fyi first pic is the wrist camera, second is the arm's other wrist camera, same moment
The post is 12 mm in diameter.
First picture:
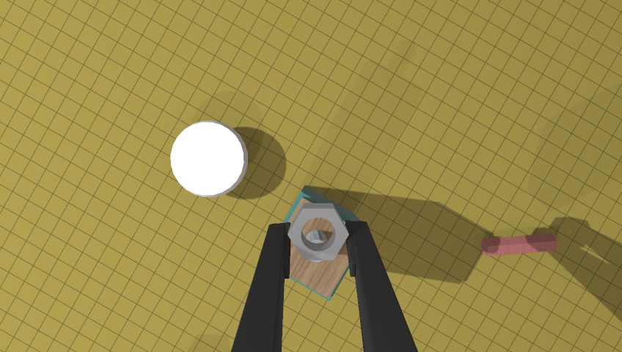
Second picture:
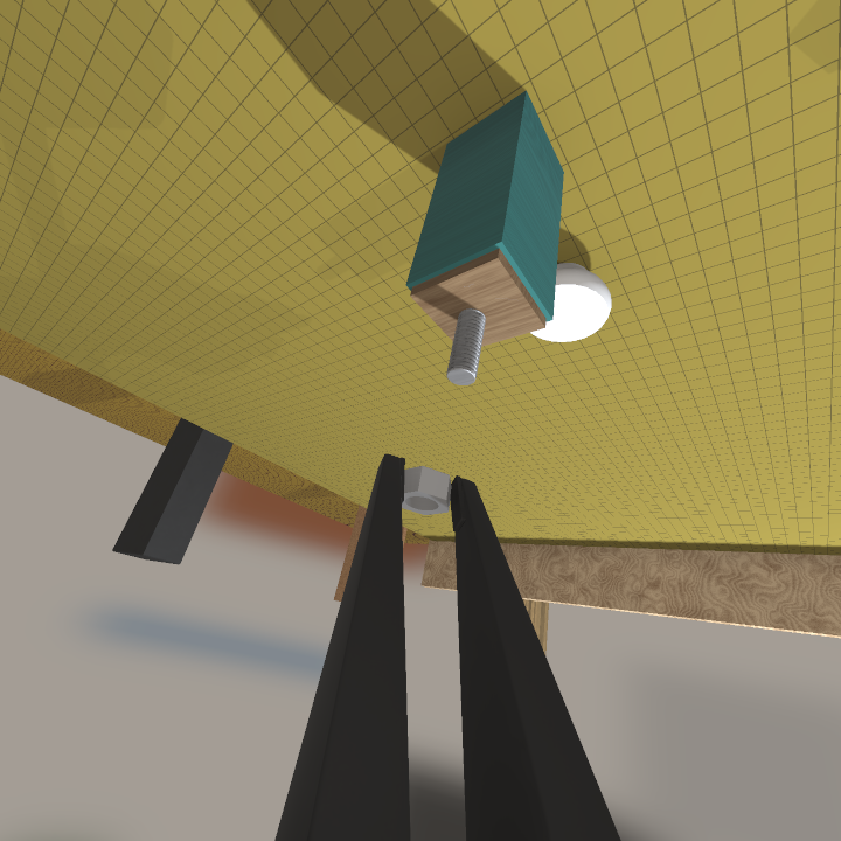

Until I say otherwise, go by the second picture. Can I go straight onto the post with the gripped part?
No. Swing the gripped part's rear end 6° to the far side, pivoting on its leading end. Move the gripped part 6 mm right and 15 mm to the near side. Then push it straight on.
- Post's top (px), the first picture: (316, 251)
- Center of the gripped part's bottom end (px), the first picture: (317, 227)
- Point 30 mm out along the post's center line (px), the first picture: (317, 265)
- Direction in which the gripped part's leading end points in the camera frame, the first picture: [0.00, -0.13, 0.99]
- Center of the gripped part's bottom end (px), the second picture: (425, 479)
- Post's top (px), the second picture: (460, 377)
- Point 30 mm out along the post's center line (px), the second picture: (448, 446)
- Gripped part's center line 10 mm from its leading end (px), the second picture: (421, 503)
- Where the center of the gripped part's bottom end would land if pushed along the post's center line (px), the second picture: (443, 395)
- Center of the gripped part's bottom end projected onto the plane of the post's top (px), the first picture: (316, 216)
